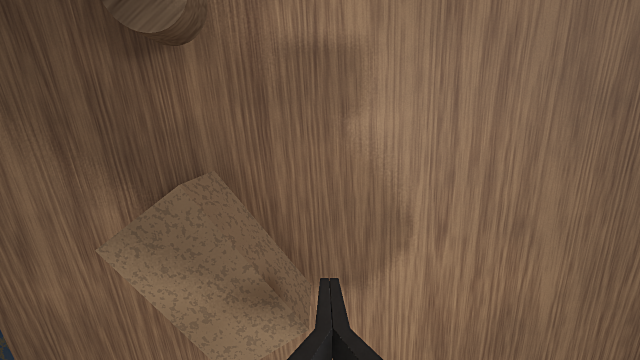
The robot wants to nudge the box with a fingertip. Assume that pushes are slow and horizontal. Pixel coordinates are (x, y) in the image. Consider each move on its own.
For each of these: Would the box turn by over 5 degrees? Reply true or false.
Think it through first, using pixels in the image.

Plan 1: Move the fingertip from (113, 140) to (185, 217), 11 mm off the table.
Center of mass: (221, 270)
The line of the push goes through the center of mass.
That leaves almost no lever to turn it.
Answer: false

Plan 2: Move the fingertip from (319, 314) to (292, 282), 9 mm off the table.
Center of mass: (221, 270)
Looking along the push, its line passes 27 mm right of the center of mass.
Pushing on the right turns it counterclockwise.
Answer: true

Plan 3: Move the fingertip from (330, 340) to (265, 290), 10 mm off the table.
Center of mass: (221, 270)
Looking along the push, its line passes 1 mm right of the center of mass.
That leaves almost no lever to turn it.
Answer: false

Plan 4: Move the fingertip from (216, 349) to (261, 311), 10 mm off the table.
Center of mass: (221, 270)
Looking along the push, its line passes 46 mm right of the center of mass.
Pushing on the right turns it counterclockwise.
Answer: true

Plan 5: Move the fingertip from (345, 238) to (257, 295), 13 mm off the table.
Center of mass: (221, 270)
Looking along the push, its line passes 33 mm left of the center of mass.
Pushing on the left turns it clockwise.
Answer: true

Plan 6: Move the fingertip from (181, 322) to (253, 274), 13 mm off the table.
Center of mass: (221, 270)
Looking along the push, its line passes 18 mm right of the center of mass.
Pushing on the right turns it counterclockwise.
Answer: true
